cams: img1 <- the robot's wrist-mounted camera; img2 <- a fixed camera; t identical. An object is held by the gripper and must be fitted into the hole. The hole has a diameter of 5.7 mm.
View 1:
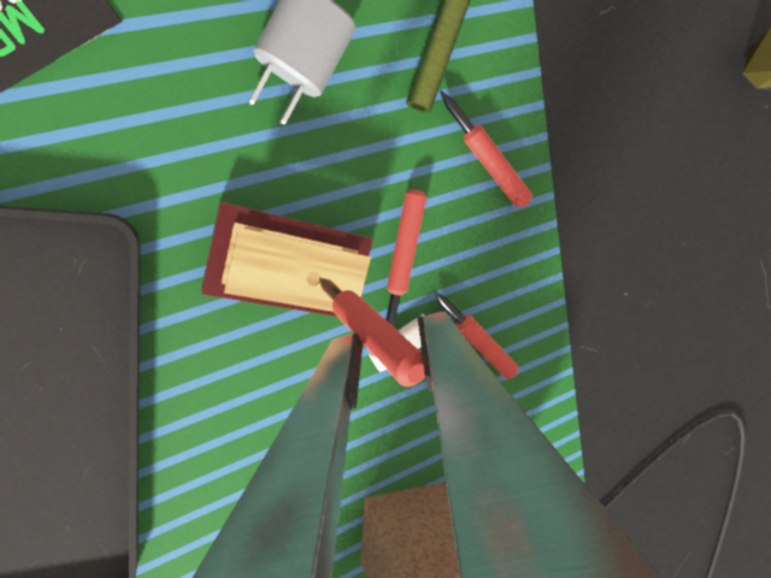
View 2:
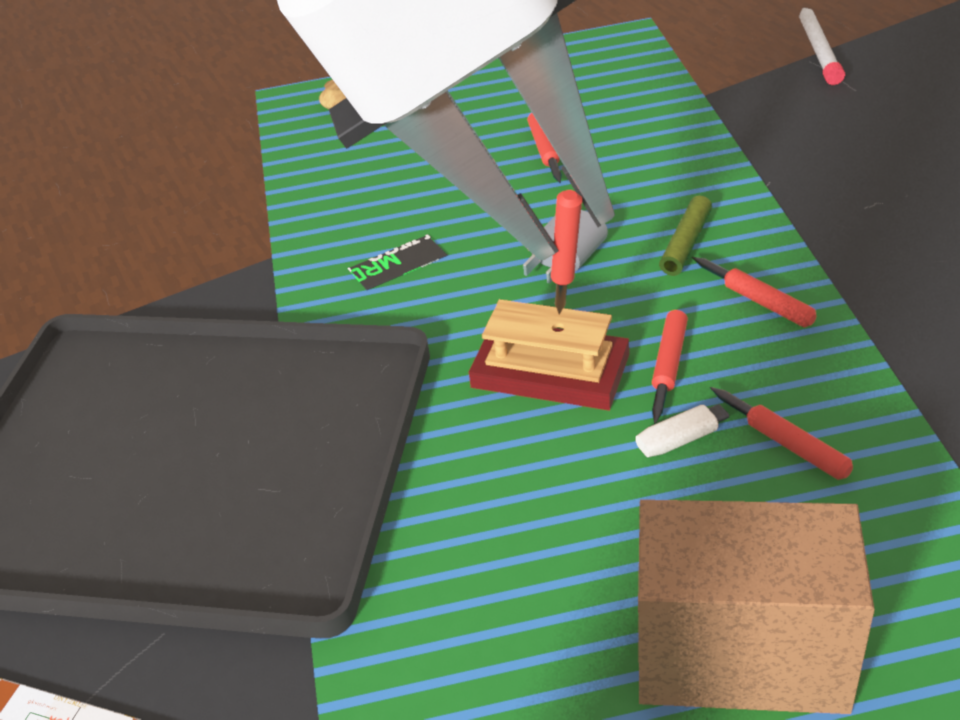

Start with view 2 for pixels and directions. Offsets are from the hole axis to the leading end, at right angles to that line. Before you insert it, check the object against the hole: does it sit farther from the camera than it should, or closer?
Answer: Farther
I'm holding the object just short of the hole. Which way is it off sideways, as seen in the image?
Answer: Right.
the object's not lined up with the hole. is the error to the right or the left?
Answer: to the right
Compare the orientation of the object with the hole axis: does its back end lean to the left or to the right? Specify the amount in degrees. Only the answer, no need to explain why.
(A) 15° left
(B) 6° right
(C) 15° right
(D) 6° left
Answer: B
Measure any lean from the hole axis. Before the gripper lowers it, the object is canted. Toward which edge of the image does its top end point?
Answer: Right
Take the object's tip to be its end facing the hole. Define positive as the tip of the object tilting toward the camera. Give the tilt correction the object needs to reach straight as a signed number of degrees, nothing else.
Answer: 9
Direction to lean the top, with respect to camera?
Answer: Away from the camera.
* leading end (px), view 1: (320, 278)
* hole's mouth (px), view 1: (314, 278)
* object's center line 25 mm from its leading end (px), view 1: (347, 305)
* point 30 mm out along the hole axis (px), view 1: (336, 298)
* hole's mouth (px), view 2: (558, 327)
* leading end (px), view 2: (559, 314)
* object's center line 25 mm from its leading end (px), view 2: (562, 273)
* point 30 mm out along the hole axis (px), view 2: (554, 272)
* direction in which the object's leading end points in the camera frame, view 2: [0.00, 0.62, 0.78]
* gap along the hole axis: 6 mm
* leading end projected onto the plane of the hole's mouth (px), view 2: (560, 325)
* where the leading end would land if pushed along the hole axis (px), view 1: (315, 274)
